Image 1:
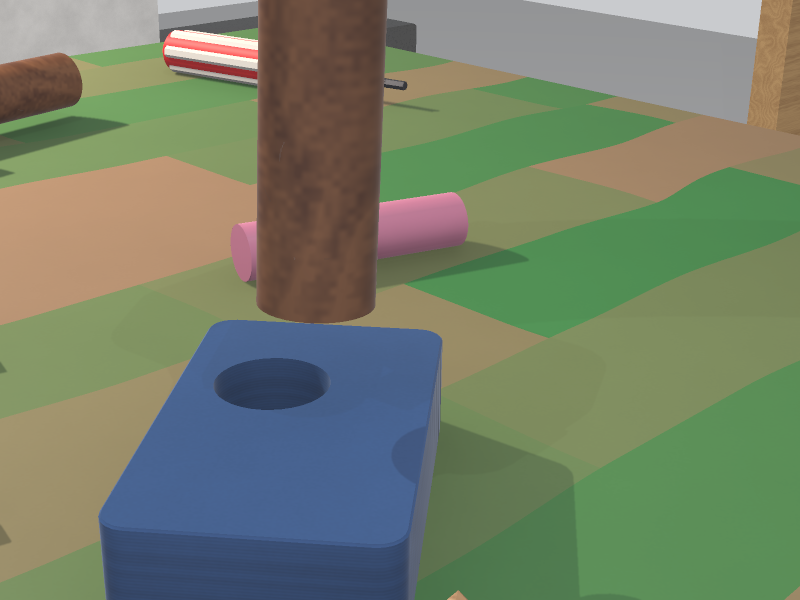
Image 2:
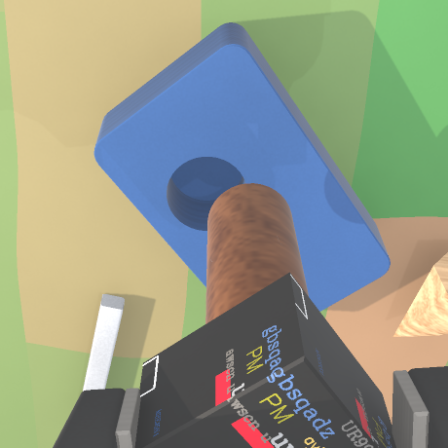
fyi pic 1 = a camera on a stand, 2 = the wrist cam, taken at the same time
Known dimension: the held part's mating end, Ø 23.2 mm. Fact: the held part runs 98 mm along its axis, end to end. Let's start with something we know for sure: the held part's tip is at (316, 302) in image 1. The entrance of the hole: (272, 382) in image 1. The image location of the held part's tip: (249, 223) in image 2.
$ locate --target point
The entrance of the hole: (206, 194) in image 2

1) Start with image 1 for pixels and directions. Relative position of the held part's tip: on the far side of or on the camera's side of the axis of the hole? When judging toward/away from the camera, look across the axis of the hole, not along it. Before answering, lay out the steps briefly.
Image 1: leading end at (316, 302), hole at (272, 382)
Image 2: leading end at (249, 223), hole at (206, 194)
Let g be the gap along the axis, d the offset away from image 1's camera, and s the offset to the right in image 1
s ≈ 9.1 mm
In image 1 it looks 15.3 mm out along the axis: 0.9 g + 0.44 d - 0.01 s = 15.3
In image 2 it looks 7.8 mm out along the axis: 0.44 g - 0.62 d - 0.65 s = 7.8
Solving: g = 20.7 mm, d = -7.4 mm
So: camera's side

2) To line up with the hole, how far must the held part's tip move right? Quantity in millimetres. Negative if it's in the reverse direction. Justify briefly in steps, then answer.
Leading end at (316, 302), hole at (272, 382)
Gap along the axis ≈ 20.8 mm
Pushed straight in, it lands at (317, 398)
Its miss has a component of 44.8 px right
Scale that way ≈ 4.93 px/mm
Offset = 44.8 / 4.93 = 9.1 mm
So: -9.1

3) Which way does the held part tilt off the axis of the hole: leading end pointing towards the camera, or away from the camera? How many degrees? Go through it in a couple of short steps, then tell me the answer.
Leading end at (316, 302)
50 mm back along its center line: (322, 43)
If it were straight, that would be at (312, 45)
The difference has a component of 2.8 px away from the camera
At about 1.09 px/mm, that's 2.8 / 1.09 = 2.6 mm
Its back end leans asin(2.6 / 50) = 3° that way, so its leading end points towards the camera
So: 3° towards
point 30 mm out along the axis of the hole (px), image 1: (268, 245)
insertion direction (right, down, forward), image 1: [-0.01, 0.92, 0.38]
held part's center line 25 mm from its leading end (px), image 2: (253, 266)
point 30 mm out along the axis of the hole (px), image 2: (207, 245)
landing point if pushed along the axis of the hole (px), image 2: (246, 190)
